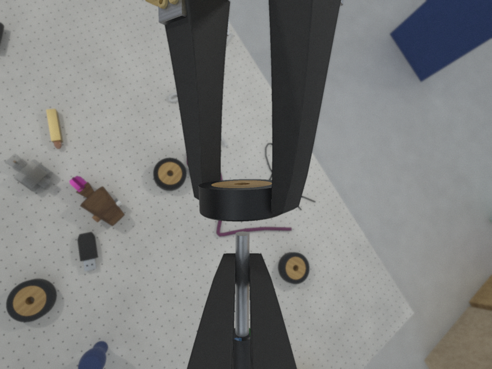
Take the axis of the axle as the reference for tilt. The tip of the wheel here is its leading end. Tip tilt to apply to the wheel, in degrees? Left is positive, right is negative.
+2°
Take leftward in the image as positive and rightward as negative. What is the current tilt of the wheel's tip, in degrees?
-2°
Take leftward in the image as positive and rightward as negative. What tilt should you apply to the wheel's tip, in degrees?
2°
